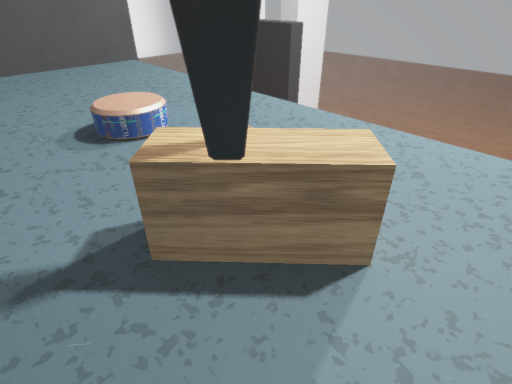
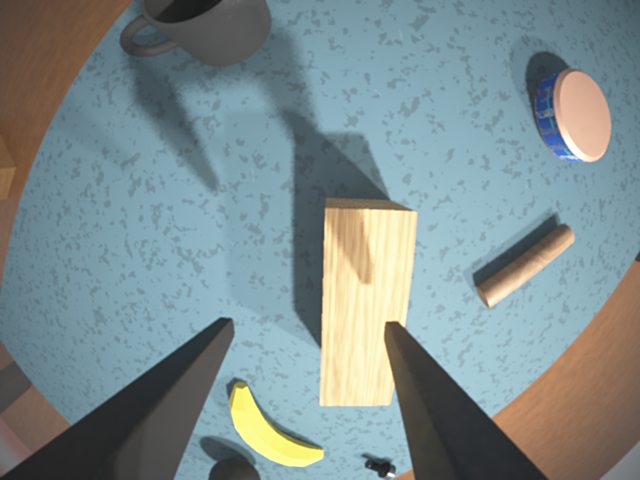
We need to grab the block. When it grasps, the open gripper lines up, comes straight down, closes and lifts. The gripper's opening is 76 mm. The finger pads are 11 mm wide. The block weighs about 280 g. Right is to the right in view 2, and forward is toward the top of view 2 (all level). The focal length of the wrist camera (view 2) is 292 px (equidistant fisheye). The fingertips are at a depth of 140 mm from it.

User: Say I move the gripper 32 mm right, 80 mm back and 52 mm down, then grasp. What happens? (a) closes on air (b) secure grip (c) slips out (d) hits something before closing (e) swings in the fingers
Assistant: b

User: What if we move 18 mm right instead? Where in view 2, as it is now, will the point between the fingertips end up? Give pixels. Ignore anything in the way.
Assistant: [343, 329]

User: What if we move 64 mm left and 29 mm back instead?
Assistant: [198, 365]
